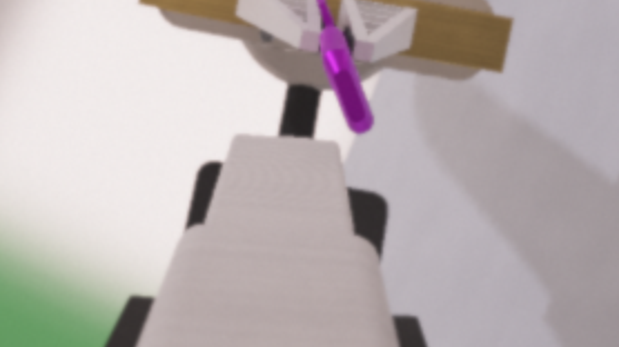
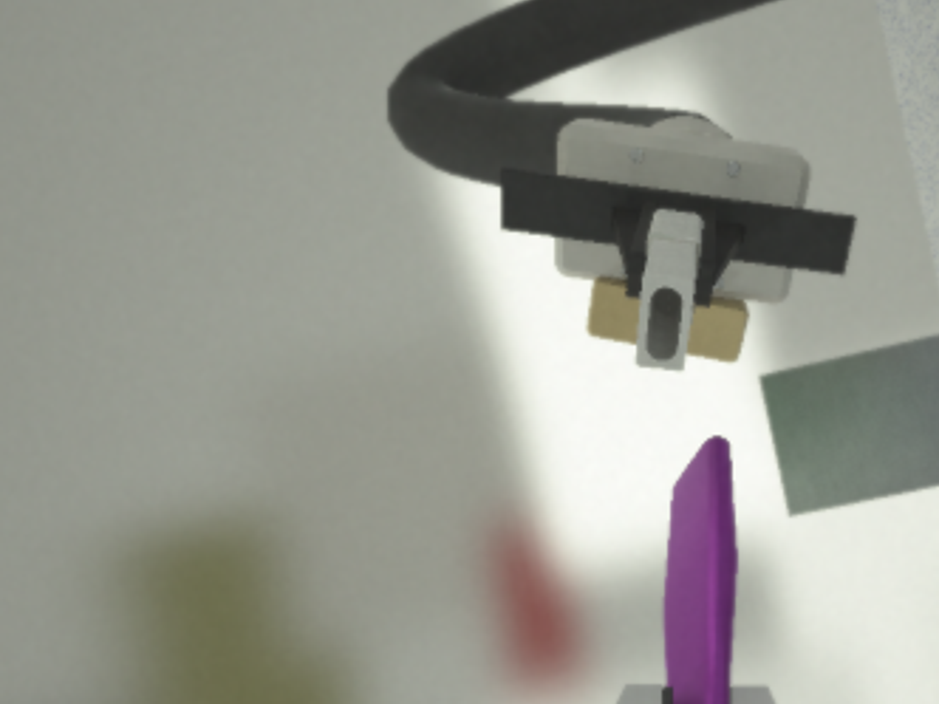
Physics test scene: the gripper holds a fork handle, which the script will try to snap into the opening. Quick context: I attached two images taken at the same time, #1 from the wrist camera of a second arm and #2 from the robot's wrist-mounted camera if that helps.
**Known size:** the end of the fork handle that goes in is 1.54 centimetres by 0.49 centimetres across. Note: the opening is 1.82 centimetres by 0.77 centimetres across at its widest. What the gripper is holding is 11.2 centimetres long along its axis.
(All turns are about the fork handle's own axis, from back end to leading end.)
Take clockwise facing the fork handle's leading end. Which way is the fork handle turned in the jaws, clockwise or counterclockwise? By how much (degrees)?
Counterclockwise, 32°

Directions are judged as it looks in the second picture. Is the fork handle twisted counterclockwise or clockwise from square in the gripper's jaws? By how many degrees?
Clockwise, 32°

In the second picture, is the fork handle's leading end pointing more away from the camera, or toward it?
Away
